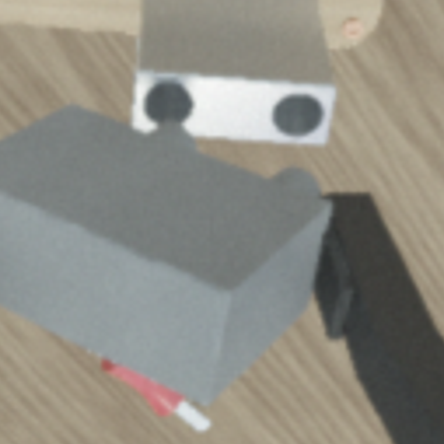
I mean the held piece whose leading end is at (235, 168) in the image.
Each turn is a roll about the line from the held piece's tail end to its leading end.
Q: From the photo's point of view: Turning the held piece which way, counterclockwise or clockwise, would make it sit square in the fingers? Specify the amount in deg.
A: Counterclockwise, 5°

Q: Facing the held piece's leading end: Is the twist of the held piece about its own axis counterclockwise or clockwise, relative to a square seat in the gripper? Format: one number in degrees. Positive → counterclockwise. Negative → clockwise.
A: 5

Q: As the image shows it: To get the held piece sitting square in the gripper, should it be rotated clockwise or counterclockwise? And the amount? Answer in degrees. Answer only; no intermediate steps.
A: Counterclockwise, 5°

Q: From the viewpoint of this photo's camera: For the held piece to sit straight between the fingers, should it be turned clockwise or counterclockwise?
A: Counterclockwise
